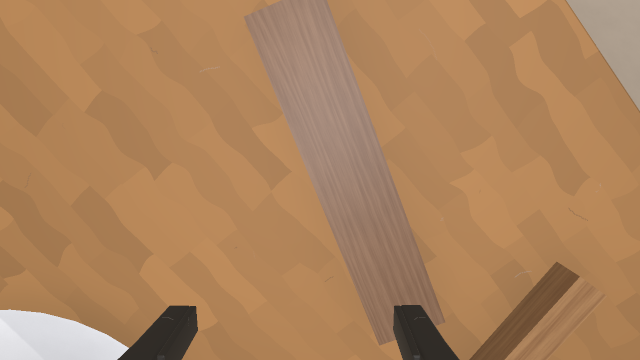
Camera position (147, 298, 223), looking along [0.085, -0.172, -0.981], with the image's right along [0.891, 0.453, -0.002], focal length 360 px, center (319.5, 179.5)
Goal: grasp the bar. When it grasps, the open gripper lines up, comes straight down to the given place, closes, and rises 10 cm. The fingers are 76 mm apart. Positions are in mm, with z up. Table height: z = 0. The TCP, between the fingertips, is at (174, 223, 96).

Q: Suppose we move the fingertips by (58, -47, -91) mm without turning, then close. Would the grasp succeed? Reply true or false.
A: false
